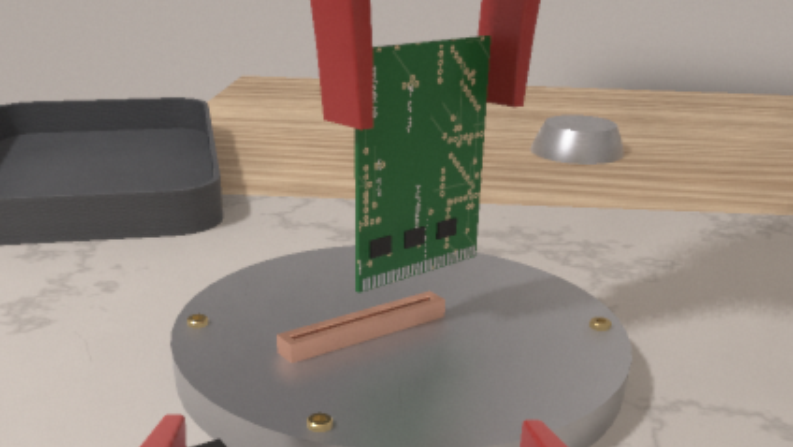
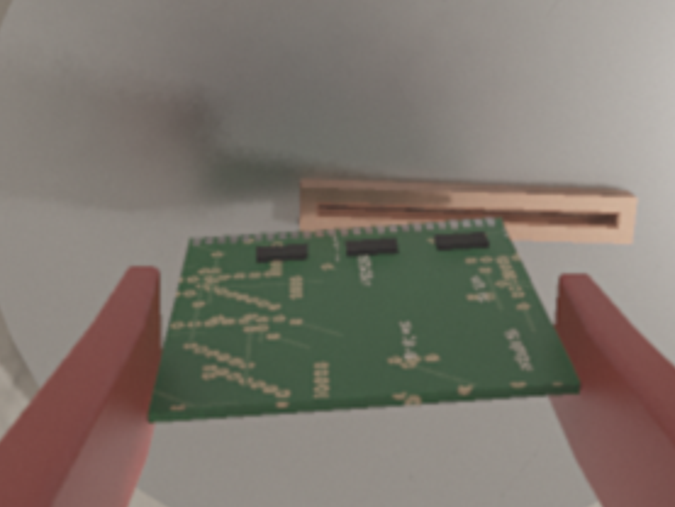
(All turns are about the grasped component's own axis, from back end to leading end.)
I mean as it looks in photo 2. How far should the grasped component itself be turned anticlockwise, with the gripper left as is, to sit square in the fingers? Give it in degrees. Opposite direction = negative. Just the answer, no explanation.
-5
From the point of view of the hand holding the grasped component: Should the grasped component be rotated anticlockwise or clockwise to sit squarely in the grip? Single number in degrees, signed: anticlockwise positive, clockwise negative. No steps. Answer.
-5
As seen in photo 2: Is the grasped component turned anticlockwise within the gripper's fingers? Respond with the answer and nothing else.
yes
